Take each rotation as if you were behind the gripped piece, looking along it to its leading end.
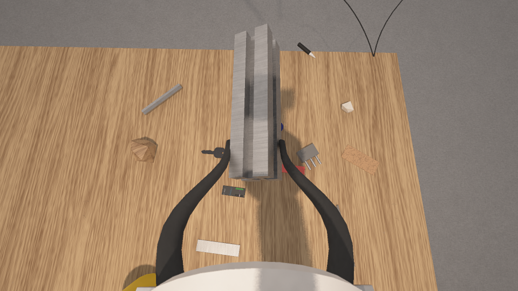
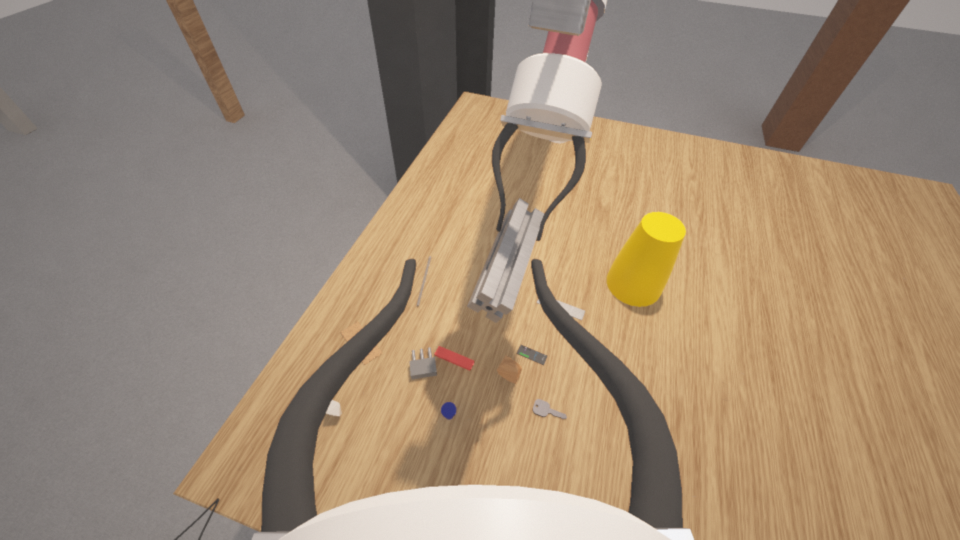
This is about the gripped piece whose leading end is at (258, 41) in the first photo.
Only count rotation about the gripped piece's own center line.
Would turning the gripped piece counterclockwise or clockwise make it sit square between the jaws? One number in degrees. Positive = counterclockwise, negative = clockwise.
-25
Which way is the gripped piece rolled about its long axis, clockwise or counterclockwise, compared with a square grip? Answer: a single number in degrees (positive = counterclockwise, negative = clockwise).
25
